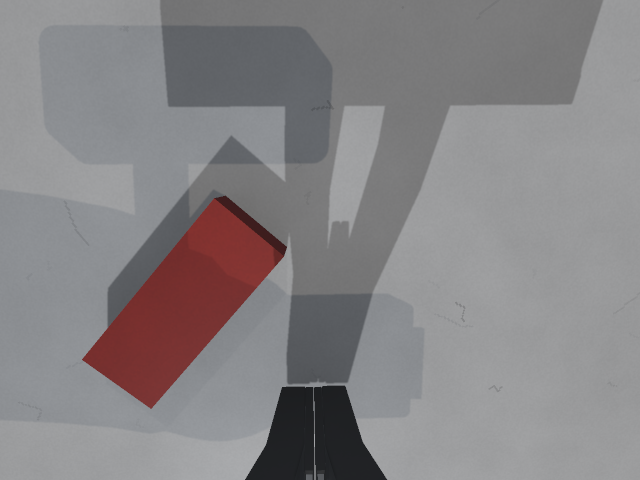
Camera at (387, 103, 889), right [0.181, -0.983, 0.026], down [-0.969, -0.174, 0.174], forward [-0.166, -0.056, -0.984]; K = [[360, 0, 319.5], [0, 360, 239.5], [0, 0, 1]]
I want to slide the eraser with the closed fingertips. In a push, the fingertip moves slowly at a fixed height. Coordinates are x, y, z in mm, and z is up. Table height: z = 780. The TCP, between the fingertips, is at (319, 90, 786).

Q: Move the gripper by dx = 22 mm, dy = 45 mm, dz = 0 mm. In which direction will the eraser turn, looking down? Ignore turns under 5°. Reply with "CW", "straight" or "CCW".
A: CW
